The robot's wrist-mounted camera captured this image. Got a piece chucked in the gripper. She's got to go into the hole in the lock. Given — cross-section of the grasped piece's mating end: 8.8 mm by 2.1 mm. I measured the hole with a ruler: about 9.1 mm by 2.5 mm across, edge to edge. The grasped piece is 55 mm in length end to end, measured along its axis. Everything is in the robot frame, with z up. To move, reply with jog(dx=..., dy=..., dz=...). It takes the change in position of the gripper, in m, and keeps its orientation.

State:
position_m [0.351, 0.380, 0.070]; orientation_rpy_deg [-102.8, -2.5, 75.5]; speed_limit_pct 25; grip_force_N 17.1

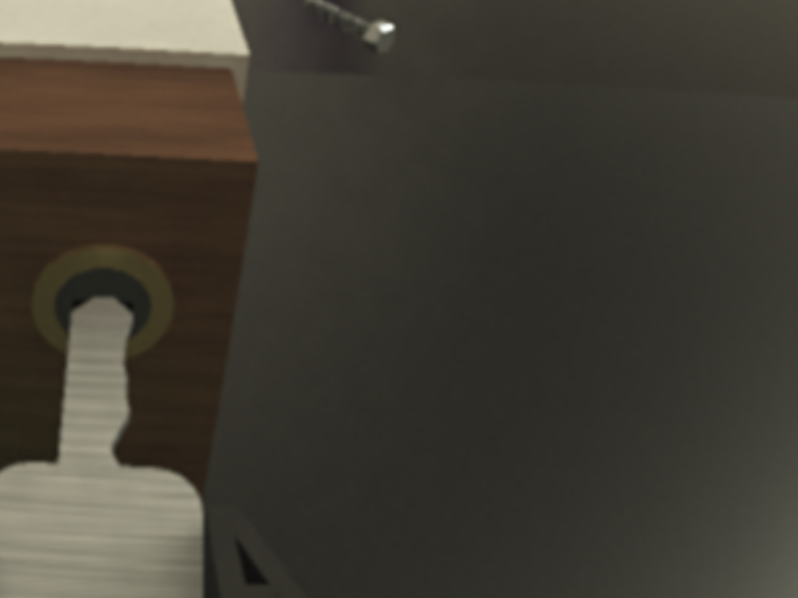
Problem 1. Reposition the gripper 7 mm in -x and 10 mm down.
jog(dx=-0.007, dy=0.000, dz=-0.010)
